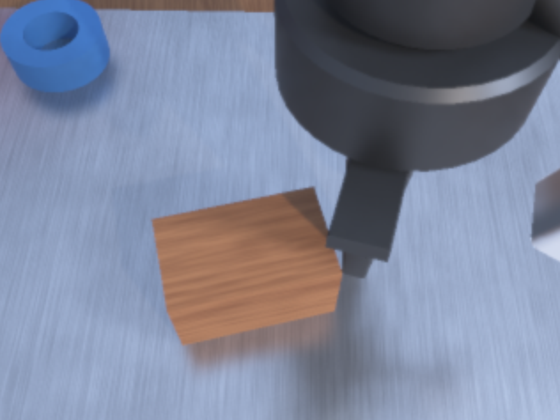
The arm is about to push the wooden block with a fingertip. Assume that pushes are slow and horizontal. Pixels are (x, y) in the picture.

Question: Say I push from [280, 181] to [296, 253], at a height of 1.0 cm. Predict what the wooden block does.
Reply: It slides, and turns clockwise by about 30° (seen from above).
